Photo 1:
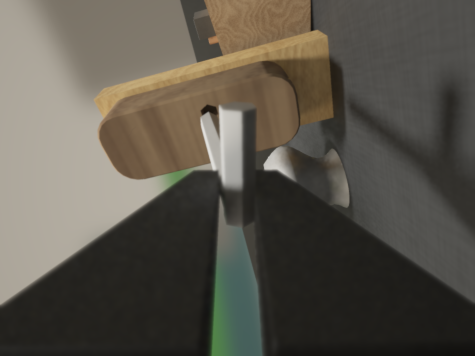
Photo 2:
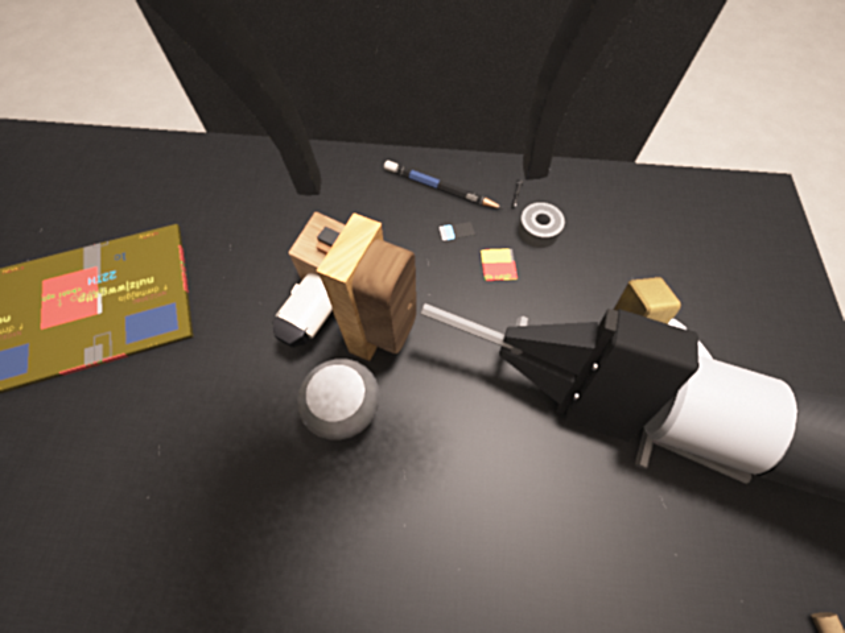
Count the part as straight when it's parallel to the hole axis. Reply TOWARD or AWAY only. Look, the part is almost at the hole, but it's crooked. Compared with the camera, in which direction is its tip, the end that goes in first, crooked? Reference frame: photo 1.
AWAY
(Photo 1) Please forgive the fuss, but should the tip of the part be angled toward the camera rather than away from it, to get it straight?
Yes
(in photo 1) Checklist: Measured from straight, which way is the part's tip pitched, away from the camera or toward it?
The tip is pitched 7° away from the camera.
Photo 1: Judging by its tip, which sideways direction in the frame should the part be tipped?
Right
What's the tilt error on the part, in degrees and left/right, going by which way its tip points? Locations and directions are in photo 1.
7° left
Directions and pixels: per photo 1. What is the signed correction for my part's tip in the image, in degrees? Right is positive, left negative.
7°
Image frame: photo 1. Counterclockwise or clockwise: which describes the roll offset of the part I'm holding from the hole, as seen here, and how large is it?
Clockwise, 14°.
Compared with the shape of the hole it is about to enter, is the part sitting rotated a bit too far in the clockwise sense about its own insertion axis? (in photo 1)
Yes
